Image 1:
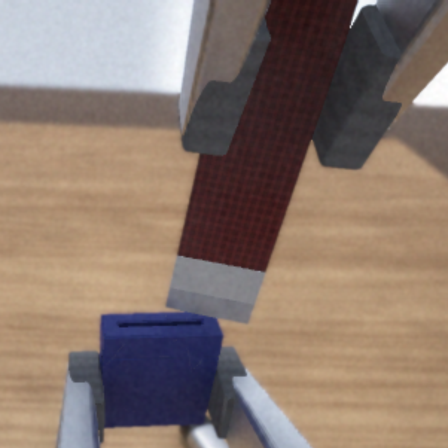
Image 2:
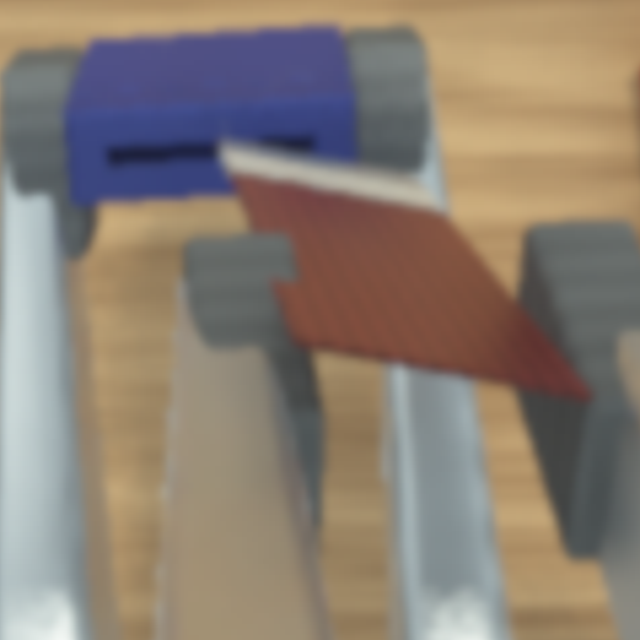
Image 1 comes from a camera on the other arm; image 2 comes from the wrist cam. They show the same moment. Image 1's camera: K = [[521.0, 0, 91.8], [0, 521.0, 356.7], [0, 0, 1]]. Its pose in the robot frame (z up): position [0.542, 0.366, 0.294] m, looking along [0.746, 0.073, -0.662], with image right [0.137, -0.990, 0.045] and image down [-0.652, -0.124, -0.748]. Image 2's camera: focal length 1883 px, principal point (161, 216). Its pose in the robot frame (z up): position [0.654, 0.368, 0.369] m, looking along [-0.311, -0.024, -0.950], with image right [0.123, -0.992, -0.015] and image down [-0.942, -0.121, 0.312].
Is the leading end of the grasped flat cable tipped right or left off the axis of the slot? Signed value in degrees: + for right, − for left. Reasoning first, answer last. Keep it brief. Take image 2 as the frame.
Leading end at (318, 162)
30 mm back along its center line: (387, 275)
If it were straight, that would be at (333, 315)
The difference has a component of 53.1 px right
At about 18.05 px/mm, that's 53.1 / 18.05 = 2.9 mm
Its back end leans asin(2.9 / 30) = 6° that way, so its leading end points left
=> -6

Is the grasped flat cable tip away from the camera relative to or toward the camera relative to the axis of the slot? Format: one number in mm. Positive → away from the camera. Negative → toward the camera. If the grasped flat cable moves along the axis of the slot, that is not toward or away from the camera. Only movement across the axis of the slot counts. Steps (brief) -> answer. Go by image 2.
Image 2: leading end at (318, 162), slot at (210, 152)
Image 1: leading end at (206, 314), slot at (161, 322)
Let g be the gap along the axis, d the offset away from image 2's camera, and s the offset to the right in image 2
s ≈ 7.7 mm
In image 2 it looks 0.0 mm out along the axis: 0.28 g + 0.96 d - 0.1 s = 0.0
In image 1 it looks 2.2 mm out along the axis: 0.8 g - 0.59 d + 0.11 s = 2.2
Solving: g = 1.9 mm, d = 0.3 mm
=> 0.3

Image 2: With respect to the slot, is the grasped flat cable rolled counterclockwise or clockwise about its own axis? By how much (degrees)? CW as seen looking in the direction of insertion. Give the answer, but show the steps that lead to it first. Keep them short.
Across its leading end, its midline runs from (218, 142) to (416, 181)
Matched to the slot, that would run from (216, 170) to (419, 153)
So it's rolled about 16° clockwise
=> clockwise, 16°

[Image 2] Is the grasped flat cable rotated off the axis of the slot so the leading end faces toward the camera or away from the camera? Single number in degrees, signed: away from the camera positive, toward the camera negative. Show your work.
Leading end at (318, 162)
30 mm back along its center line: (387, 275)
If it were straight, that would be at (333, 315)
The difference has a component of 38.3 px toward the camera
At about 17.0 px/mm, that's 38.3 / 17.0 = 2.3 mm
Its back end leans asin(2.3 / 30) = 4° that way, so its leading end points away from the camera
=> 4

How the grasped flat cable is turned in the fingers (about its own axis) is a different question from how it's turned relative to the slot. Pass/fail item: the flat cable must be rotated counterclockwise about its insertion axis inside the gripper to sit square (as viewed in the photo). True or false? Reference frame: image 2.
True

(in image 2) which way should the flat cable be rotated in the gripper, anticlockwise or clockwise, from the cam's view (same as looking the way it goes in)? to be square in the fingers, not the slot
anticlockwise
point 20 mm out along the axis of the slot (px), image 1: (173, 217)
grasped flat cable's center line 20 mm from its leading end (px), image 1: (237, 203)
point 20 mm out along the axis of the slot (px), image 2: (202, 242)
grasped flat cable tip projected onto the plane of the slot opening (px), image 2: (317, 154)
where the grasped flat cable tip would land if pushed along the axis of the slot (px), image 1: (204, 323)

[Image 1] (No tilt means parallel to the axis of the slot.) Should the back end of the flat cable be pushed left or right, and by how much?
Left, 4°

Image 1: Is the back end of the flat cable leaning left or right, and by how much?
Right, 4°
